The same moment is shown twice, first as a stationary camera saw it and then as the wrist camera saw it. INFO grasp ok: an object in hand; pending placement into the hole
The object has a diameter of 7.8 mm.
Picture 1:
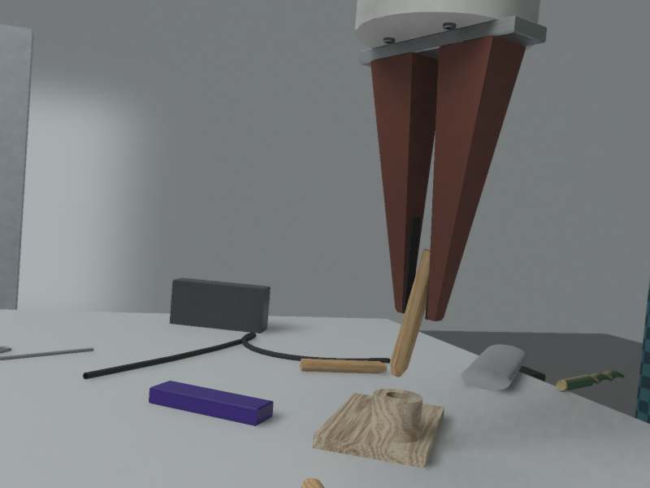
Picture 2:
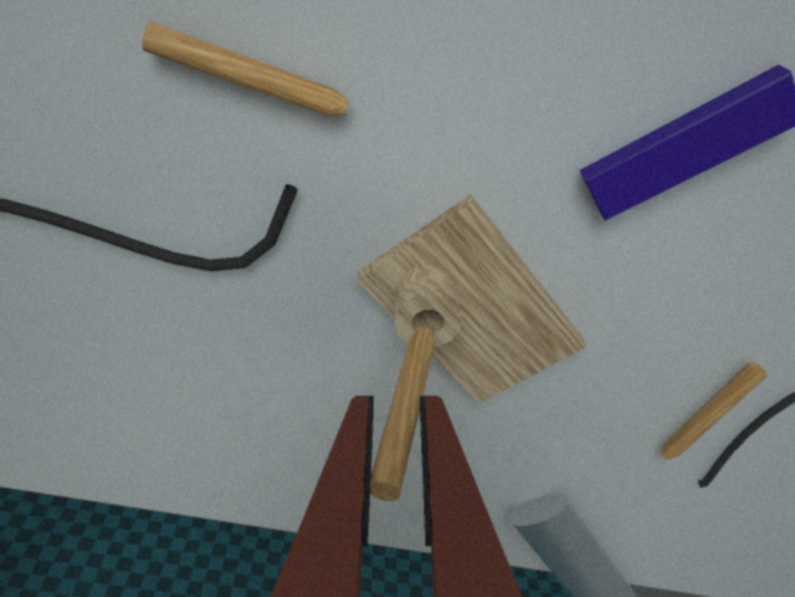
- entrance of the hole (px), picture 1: [398, 395]
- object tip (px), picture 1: [396, 374]
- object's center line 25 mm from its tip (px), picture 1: [412, 320]
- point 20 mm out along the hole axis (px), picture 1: [402, 349]
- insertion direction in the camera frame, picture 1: [-0.08, 1.00, 0.05]
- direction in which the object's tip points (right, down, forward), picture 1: [-0.25, 0.95, 0.18]
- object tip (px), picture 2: [424, 332]
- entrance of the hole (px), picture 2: [428, 322]
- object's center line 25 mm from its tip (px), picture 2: [408, 394]
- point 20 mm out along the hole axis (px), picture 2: [430, 365]
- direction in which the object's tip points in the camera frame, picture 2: [0.21, -0.63, 0.75]
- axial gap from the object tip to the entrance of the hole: 10 mm
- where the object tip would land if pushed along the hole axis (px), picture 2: [423, 313]
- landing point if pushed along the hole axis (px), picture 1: [394, 397]
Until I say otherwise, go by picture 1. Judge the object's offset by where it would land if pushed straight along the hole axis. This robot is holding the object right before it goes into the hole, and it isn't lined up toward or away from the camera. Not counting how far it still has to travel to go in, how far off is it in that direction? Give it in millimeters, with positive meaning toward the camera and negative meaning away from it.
+4 mm
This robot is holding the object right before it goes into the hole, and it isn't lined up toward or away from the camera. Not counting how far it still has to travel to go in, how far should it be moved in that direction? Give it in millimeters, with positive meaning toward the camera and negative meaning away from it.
-4 mm
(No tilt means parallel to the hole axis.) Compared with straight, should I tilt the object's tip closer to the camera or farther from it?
Closer to the camera.
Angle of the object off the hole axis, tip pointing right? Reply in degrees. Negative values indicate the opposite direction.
-10.8
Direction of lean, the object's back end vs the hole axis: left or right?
right
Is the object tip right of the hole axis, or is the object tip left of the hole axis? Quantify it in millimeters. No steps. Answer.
2 mm left
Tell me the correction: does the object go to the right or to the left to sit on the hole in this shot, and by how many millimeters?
To the right, 2 millimeters
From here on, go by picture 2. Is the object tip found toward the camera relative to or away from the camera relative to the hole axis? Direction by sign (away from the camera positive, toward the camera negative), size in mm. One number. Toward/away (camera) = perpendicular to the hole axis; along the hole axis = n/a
-4
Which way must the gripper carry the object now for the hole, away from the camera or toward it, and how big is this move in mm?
Away from the camera, 4 mm.
